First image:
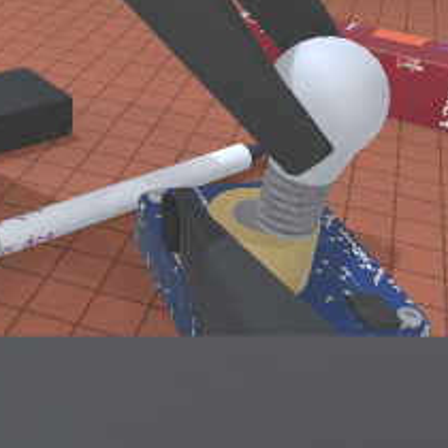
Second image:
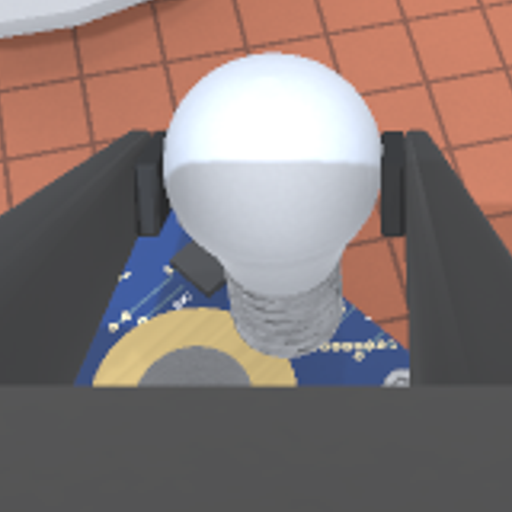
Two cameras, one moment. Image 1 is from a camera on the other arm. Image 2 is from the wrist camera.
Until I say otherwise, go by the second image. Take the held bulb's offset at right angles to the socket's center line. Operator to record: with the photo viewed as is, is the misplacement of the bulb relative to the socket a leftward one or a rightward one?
Rightward
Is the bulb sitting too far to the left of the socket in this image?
No
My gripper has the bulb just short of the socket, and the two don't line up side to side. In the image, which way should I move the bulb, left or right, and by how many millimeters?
Left, 12.6 mm
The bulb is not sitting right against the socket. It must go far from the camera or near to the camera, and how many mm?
Near to the camera, by 6.6 mm.
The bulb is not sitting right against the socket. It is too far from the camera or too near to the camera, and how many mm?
Too far from the camera, by 6.6 mm.
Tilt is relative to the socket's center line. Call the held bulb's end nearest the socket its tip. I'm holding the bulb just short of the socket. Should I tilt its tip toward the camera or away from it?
Away from the camera.
